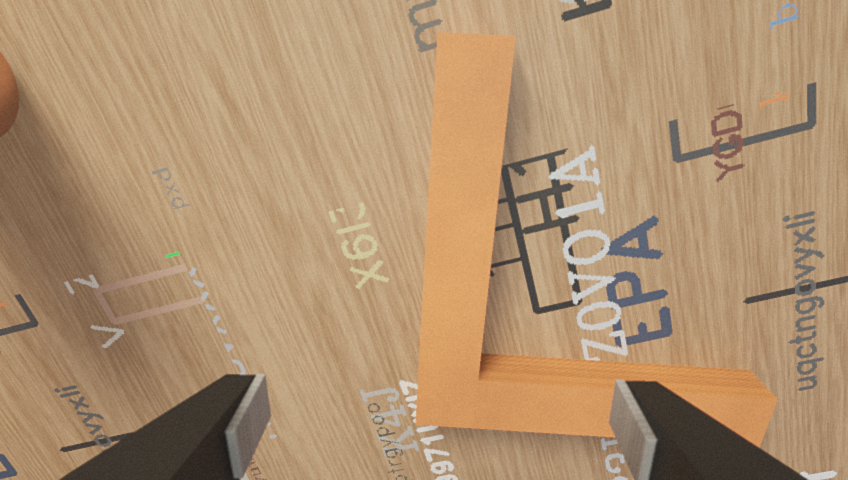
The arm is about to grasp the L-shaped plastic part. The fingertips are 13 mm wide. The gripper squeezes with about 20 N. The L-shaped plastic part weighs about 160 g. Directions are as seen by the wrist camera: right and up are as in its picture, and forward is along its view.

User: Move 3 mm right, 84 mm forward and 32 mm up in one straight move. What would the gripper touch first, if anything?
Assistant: Nothing
